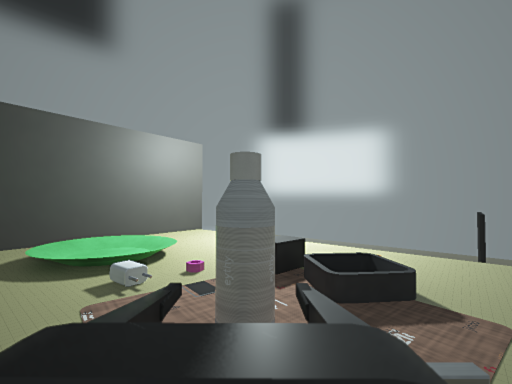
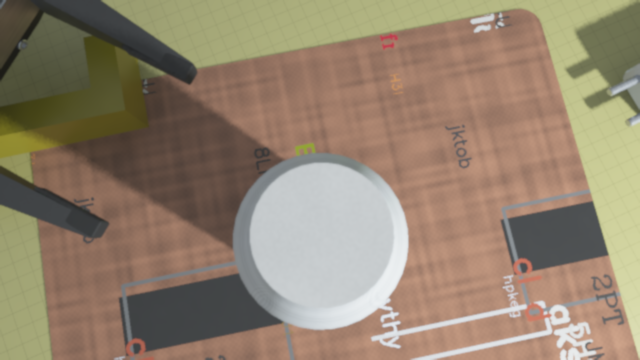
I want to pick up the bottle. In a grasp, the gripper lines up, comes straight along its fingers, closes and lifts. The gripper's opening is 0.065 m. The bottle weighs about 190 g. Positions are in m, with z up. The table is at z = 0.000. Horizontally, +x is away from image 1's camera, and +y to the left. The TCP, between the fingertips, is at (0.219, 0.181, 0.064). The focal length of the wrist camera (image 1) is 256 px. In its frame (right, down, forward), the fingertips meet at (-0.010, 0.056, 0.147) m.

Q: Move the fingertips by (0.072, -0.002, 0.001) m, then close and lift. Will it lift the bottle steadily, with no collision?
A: Yes.
